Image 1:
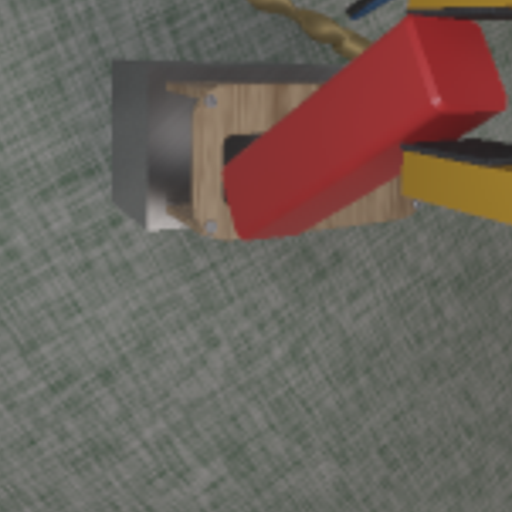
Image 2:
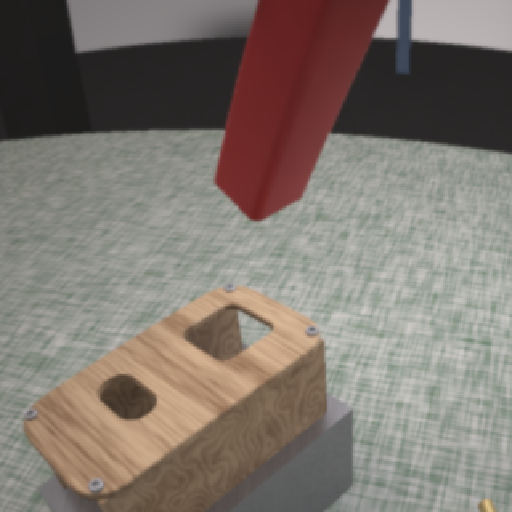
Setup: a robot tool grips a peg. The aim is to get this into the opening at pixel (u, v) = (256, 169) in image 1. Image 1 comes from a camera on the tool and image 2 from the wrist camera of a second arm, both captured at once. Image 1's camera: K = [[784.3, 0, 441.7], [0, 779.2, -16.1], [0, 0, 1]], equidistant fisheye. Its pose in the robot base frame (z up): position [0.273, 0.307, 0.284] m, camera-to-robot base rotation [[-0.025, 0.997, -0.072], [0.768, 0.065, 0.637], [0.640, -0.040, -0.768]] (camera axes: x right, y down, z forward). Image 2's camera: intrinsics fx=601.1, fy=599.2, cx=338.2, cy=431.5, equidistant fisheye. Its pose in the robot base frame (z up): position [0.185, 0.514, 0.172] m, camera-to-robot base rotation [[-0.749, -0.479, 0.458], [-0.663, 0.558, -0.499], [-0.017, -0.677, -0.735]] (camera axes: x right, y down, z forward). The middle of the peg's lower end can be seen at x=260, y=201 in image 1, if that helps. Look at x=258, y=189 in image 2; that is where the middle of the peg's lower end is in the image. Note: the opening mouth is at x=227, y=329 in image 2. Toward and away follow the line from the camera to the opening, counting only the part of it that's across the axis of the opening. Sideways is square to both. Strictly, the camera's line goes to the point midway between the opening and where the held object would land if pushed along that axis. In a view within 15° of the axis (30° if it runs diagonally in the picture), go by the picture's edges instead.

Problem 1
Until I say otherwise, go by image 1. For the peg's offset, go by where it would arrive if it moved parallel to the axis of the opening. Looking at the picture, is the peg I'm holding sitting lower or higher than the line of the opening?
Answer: lower
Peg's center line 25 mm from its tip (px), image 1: x=307, y=169
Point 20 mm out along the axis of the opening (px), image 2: x=218, y=279
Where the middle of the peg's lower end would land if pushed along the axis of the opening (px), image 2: x=269, y=301
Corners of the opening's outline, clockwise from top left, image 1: x=223, y=135, x=288, y=132, x=288, y=202, x=223, y=207
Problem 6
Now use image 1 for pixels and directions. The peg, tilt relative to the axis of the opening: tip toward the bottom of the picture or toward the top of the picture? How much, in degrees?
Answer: Down, 29°
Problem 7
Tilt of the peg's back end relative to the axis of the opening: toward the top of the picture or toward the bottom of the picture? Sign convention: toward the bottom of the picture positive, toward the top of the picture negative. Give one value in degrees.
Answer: -29
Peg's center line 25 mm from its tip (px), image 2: x=276, y=133
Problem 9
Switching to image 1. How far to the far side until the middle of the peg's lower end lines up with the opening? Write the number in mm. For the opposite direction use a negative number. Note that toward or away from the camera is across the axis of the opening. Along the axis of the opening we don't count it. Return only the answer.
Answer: 18
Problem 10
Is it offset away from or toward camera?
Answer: Toward
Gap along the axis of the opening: 43 mm
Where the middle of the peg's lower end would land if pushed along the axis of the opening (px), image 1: x=199, y=174
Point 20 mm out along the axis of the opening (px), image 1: x=285, y=180
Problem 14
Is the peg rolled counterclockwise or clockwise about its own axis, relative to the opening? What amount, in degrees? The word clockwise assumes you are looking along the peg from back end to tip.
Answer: Clockwise, 1°
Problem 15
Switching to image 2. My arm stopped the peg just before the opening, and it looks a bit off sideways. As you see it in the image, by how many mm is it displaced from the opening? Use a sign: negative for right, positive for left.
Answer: -16 mm
